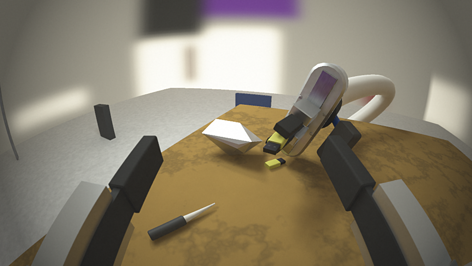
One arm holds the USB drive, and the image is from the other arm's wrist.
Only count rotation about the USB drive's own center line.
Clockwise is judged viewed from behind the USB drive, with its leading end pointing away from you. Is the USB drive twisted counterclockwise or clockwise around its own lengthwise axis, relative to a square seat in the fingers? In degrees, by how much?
Clockwise, 24.0 degrees
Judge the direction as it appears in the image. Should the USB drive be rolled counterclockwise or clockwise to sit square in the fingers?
Clockwise
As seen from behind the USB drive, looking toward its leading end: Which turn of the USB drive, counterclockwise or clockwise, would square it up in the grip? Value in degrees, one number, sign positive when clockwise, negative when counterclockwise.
-24.0
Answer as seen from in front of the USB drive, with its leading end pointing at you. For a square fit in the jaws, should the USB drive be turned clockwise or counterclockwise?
Clockwise
